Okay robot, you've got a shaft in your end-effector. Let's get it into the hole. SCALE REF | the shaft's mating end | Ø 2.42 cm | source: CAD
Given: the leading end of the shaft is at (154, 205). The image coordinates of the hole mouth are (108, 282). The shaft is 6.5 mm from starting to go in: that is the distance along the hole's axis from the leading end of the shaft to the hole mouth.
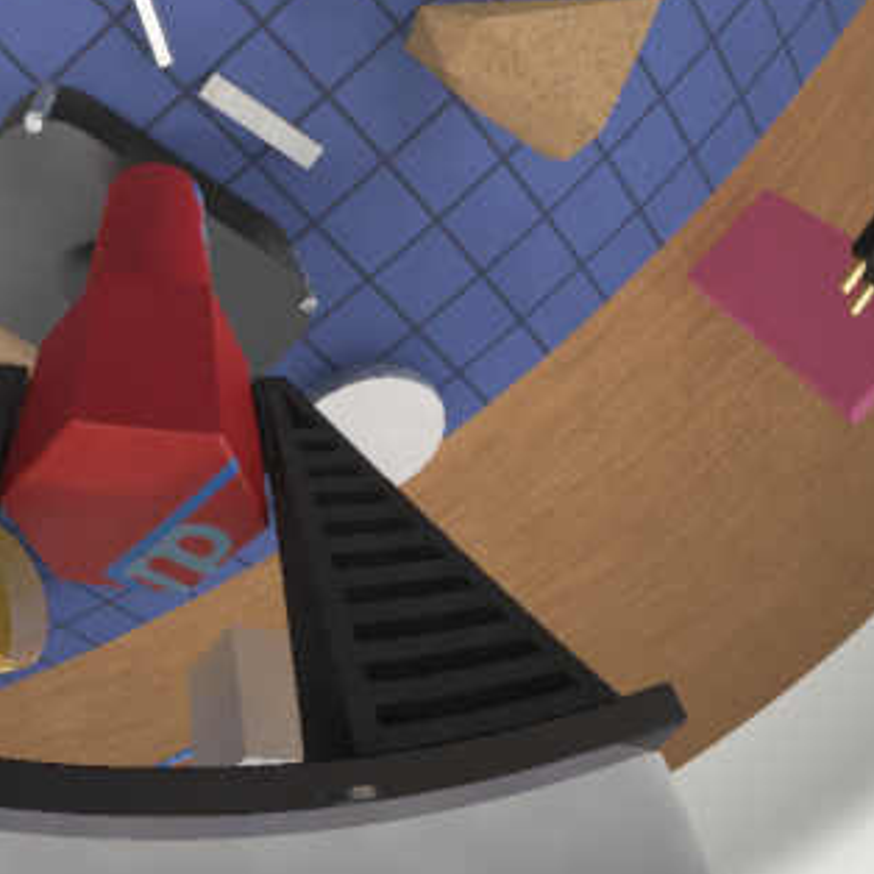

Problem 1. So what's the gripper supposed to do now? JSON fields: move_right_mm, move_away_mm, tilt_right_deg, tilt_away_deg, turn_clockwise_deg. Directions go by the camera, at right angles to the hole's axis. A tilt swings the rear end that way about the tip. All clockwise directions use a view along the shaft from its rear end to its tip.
{"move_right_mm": -11.2, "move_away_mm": 25.6, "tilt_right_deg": 3, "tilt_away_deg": 1, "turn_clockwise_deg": 0}
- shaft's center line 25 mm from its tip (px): (151, 250)
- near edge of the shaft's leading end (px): (155, 167)
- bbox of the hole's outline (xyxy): [61, 240, 156, 321]
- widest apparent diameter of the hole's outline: 95 px
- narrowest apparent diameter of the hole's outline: 81 px
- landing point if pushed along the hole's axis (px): (153, 195)
